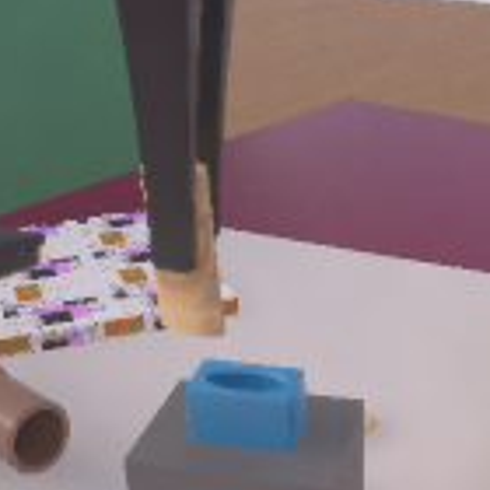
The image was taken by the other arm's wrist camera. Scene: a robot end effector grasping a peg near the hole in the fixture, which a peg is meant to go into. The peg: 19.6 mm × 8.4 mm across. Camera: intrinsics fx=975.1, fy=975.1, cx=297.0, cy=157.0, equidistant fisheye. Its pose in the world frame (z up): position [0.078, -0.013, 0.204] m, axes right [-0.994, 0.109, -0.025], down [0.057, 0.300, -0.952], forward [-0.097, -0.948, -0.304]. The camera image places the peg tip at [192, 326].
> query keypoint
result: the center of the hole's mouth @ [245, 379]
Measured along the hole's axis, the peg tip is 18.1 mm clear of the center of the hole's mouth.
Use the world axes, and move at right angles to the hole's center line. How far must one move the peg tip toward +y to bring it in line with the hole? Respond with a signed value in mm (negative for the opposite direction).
-5
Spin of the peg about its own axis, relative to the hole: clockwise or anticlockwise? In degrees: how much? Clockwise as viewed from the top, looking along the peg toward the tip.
Clockwise, 24°
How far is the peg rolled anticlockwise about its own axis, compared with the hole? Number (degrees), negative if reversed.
-24
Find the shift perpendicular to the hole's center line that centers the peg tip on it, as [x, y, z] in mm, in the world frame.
[-11.8, -4.9, 0.0]
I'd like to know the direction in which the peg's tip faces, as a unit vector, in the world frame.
[-0.05, 0.07, -1.00]
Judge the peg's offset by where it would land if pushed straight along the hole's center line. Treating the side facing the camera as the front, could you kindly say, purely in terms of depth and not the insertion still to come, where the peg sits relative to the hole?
In front of it
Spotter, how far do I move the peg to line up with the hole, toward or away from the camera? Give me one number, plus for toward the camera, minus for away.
-5 mm
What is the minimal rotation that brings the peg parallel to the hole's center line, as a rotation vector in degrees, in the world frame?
[-4, -3, 0]
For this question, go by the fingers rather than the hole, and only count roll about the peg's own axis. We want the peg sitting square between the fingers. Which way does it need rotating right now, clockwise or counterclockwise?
It needs rotating counterclockwise, by 24°.
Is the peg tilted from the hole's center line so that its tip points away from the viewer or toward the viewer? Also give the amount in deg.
Toward, 4°
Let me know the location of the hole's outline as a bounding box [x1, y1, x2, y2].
[206, 369, 285, 389]
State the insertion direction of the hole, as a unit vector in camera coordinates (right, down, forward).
[0.03, 0.95, 0.30]
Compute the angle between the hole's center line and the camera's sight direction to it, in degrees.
59°
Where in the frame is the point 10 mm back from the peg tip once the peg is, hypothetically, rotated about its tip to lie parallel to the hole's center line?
[189, 287]
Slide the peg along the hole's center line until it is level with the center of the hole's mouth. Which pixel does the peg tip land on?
[198, 392]
